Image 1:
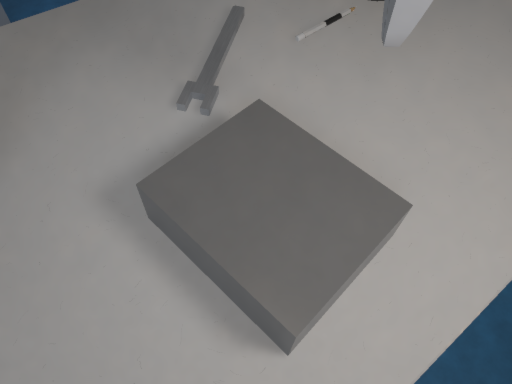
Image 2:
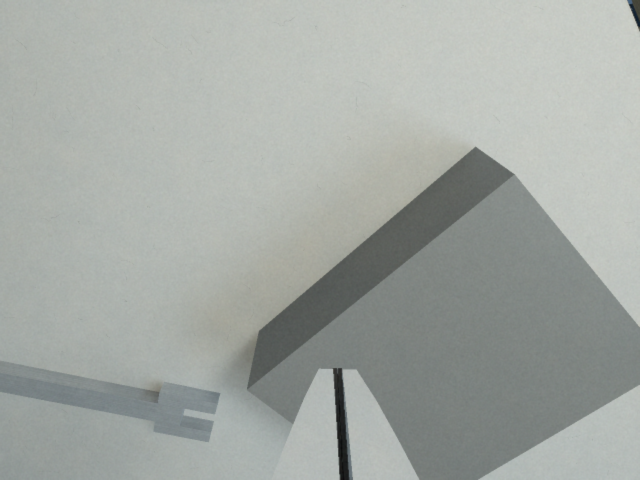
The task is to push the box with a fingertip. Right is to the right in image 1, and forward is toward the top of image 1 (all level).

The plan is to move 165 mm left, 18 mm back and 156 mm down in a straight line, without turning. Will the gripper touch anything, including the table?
Yes
